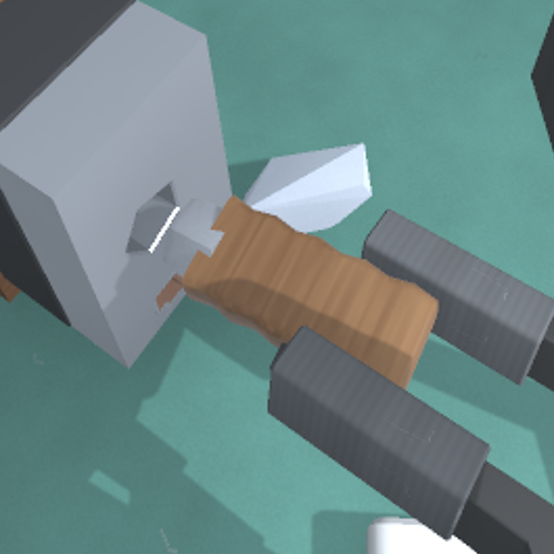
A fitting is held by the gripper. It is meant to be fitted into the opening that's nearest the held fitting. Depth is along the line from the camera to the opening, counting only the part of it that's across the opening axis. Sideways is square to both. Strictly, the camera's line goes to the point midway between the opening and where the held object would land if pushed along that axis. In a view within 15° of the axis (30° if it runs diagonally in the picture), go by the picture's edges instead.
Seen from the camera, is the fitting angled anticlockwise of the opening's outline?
Yes
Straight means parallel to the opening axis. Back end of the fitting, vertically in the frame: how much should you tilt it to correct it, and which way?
4°, down
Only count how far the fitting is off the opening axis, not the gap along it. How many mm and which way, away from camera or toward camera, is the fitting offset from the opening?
4.9 mm toward the camera.
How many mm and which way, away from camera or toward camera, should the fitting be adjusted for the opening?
4.9 mm away from the camera.
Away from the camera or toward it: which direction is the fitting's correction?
Away from the camera.
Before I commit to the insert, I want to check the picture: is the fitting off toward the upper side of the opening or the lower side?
It's off toward the upper side in the picture.
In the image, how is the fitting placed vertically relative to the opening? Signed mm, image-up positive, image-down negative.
+1.6 mm
